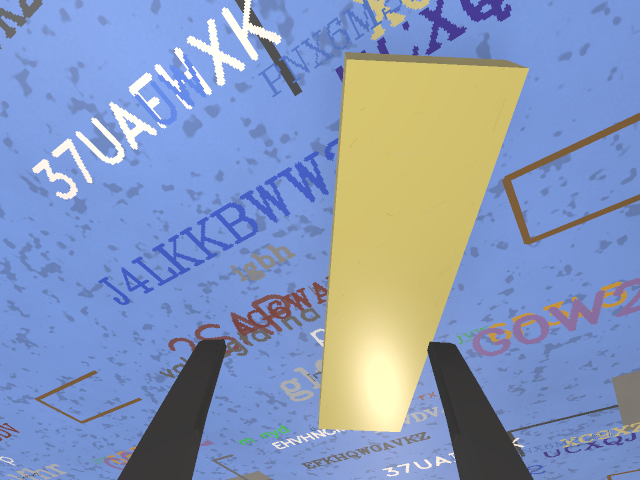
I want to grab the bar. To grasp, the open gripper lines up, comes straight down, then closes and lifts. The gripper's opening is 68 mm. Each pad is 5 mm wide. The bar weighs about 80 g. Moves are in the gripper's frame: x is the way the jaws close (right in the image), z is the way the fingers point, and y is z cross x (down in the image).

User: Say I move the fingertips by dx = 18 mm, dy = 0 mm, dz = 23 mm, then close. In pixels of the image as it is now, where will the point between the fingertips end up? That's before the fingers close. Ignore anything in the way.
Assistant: [372, 296]

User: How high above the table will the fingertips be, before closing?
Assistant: 3 mm

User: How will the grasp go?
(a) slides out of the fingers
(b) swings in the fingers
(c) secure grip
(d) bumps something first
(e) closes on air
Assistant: c

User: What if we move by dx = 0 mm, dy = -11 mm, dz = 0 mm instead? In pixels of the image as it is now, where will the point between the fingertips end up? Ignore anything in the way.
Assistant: [326, 323]

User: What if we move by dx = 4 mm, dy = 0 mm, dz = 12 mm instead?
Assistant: [336, 316]

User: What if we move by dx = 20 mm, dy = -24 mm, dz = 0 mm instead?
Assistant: [394, 292]
